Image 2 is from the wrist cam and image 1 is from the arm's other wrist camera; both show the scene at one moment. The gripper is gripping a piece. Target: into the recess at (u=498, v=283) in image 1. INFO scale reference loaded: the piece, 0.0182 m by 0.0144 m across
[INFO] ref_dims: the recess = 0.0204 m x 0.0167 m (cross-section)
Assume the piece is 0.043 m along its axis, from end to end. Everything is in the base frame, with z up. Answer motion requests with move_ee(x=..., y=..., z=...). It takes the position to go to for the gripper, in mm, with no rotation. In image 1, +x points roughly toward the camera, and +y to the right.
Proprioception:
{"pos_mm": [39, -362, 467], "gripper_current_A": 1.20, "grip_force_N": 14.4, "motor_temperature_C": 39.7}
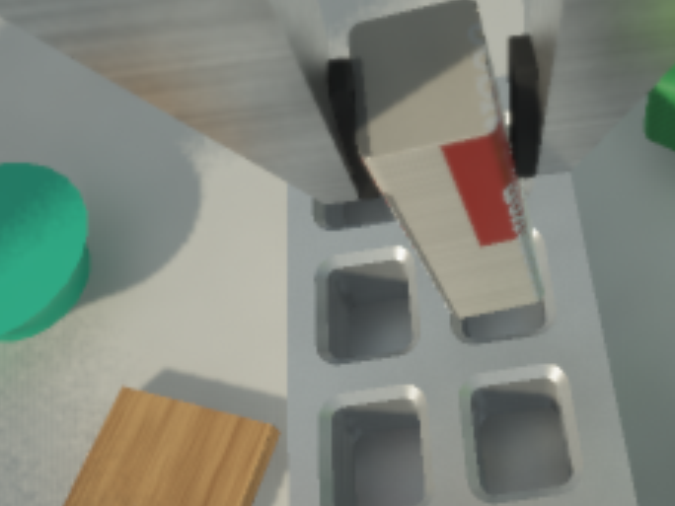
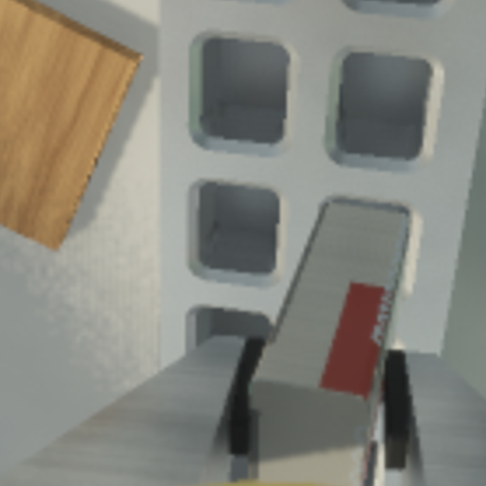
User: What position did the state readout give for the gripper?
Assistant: [39, -362, 467]
